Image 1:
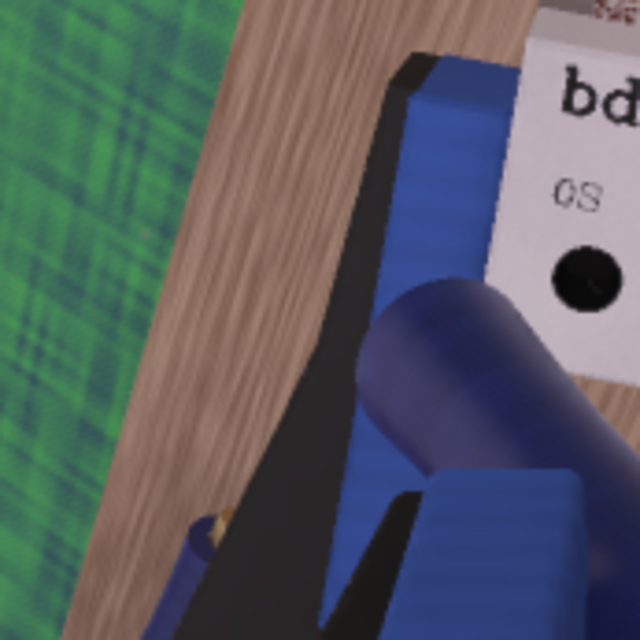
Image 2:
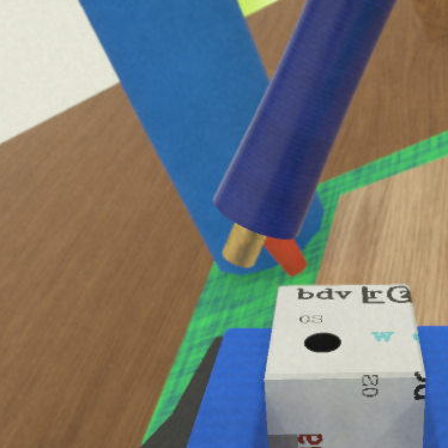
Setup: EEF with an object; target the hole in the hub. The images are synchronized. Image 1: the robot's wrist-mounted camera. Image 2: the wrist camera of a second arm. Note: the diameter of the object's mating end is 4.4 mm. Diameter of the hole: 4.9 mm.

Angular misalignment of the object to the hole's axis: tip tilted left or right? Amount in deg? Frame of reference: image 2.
left, 25 degrees
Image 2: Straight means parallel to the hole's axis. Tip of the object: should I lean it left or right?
Right.
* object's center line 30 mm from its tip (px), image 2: (332, 43)
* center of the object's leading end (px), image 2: (237, 259)
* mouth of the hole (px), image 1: (587, 279)
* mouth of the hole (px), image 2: (322, 342)
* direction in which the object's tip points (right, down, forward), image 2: [-0.42, 0.86, 0.28]
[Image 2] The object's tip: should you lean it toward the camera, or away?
away
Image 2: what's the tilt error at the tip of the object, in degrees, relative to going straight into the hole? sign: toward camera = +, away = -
+2°
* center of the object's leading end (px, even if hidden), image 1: (414, 329)
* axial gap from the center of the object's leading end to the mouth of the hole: 13.3 mm
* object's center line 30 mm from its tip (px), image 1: (576, 516)
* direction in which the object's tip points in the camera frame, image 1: [-0.45, -0.26, 0.86]
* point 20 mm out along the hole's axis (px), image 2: (319, 208)
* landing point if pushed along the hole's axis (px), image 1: (440, 260)
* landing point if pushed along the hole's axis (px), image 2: (244, 345)
